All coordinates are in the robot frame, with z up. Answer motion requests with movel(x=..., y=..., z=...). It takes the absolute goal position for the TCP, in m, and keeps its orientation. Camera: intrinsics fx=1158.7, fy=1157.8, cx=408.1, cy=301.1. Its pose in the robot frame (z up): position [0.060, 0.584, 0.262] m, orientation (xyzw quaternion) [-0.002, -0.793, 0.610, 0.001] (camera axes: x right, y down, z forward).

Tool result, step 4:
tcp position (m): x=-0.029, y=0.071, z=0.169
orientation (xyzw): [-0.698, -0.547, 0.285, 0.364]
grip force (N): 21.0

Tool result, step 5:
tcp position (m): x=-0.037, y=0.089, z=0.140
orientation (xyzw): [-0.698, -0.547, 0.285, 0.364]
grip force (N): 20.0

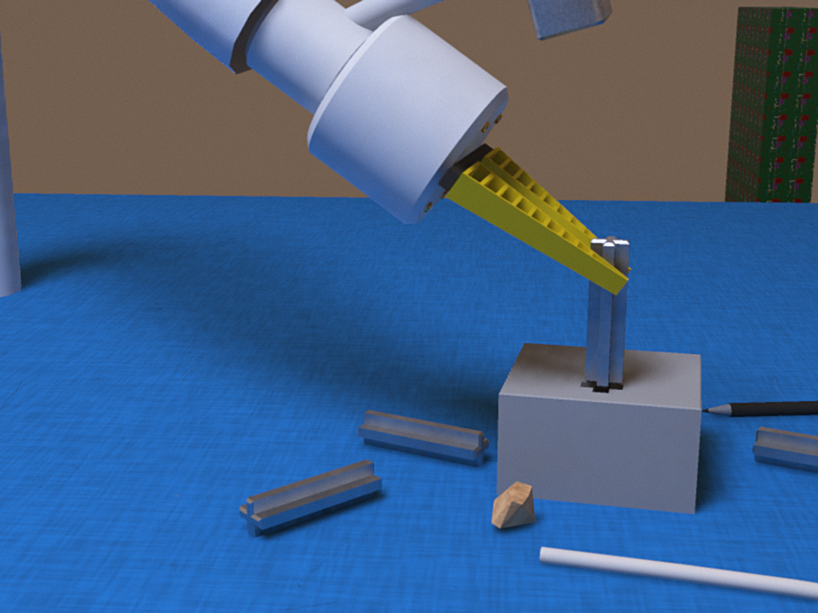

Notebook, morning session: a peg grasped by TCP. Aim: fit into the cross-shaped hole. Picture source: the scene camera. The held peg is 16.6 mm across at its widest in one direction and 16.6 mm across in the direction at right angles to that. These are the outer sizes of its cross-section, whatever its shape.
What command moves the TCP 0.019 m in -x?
movel(x=-0.056, y=0.089, z=0.140)

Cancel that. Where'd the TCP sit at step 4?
x=-0.029, y=0.071, z=0.169
